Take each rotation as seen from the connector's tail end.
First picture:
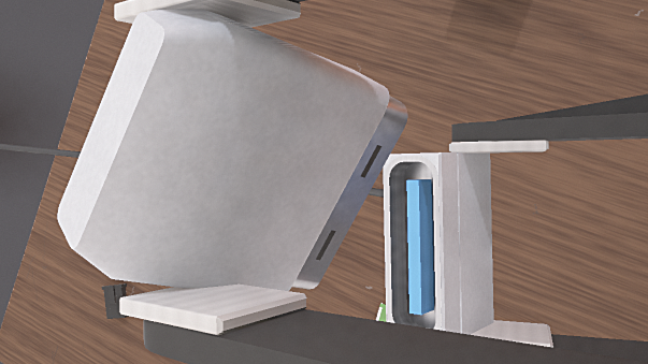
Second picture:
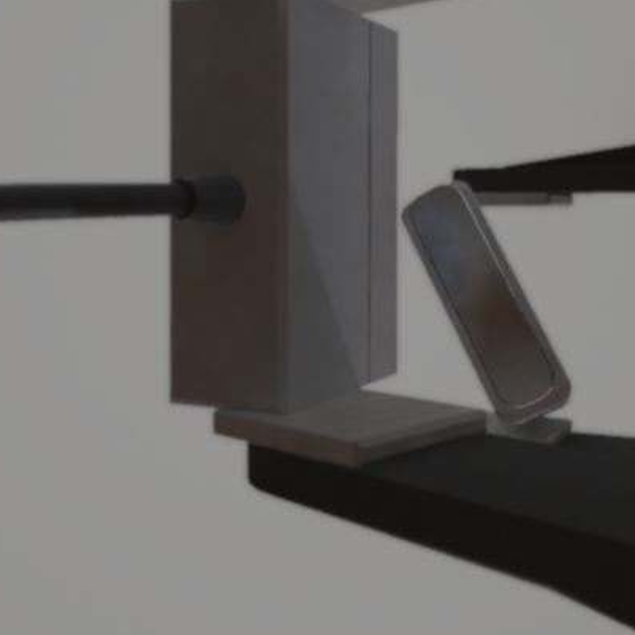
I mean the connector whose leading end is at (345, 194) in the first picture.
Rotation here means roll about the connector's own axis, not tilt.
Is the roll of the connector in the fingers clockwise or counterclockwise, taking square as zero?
Clockwise
